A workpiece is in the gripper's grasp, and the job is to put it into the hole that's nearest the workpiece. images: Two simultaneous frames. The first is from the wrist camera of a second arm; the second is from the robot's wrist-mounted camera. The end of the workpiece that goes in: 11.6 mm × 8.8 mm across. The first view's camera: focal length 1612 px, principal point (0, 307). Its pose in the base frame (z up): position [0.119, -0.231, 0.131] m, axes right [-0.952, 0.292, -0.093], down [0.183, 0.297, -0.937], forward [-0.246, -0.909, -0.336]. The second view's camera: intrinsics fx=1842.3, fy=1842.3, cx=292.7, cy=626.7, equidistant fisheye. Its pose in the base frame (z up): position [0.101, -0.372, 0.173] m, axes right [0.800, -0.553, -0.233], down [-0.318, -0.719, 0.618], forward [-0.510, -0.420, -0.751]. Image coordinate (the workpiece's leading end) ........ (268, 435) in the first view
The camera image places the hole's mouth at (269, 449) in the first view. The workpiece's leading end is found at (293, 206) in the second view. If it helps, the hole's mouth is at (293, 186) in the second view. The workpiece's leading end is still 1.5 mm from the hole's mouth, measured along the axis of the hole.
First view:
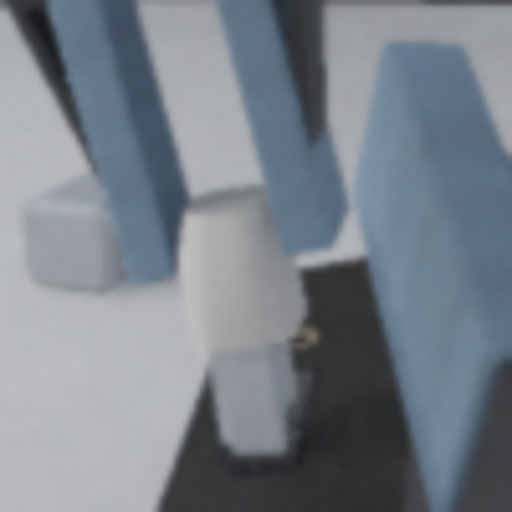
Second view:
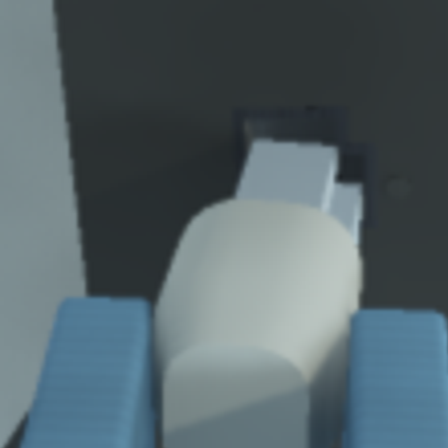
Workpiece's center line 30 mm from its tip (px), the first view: (231, 220)
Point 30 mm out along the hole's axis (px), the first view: (218, 236)
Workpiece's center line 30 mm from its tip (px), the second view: (241, 397)
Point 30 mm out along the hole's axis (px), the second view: (268, 373)
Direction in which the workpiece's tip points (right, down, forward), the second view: [0.12, -0.63, 0.77]
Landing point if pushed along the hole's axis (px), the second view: (294, 198)
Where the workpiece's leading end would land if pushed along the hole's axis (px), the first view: (270, 445)
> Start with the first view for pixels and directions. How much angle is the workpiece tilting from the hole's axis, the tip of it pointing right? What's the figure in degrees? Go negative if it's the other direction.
-3
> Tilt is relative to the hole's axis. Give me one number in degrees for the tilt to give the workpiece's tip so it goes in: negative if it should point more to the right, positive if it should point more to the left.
-3°
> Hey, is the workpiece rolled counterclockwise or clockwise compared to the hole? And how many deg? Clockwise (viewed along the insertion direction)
Clockwise, 5 degrees
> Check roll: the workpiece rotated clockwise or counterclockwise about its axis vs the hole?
Clockwise
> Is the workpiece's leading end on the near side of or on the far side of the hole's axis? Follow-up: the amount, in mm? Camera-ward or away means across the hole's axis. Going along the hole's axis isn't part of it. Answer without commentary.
Far side, 1.1 mm
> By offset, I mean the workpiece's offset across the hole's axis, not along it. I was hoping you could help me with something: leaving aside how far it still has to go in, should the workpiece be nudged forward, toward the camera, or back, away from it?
forward
